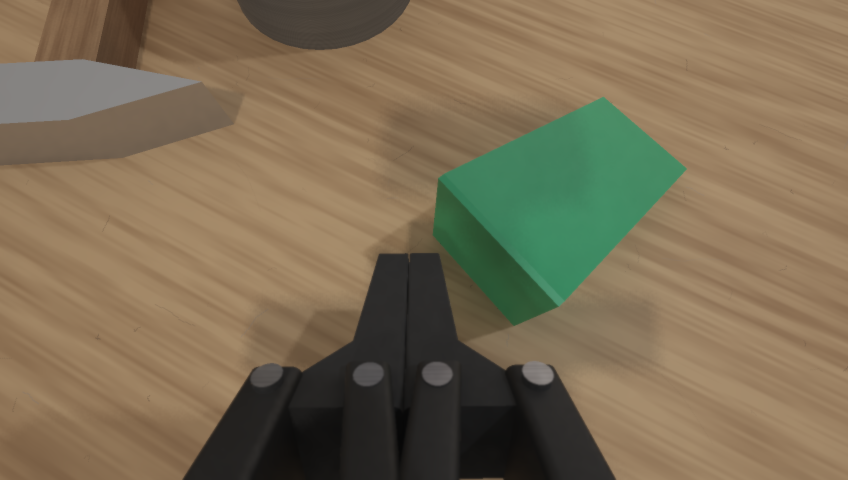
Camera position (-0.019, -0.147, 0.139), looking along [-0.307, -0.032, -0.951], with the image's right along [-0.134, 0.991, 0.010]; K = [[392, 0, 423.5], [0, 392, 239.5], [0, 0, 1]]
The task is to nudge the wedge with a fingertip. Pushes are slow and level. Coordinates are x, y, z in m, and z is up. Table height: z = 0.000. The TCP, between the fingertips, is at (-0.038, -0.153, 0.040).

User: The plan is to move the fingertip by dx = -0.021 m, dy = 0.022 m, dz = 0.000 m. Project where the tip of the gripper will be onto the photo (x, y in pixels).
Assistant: (501, 218)

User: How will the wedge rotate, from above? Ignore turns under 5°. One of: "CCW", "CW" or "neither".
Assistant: neither

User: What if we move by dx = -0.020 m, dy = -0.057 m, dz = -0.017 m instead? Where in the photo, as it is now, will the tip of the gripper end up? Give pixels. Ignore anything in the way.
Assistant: (242, 208)

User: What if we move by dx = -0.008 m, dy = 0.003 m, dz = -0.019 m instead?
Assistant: (423, 271)

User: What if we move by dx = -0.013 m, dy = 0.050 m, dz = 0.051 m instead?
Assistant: (774, 168)
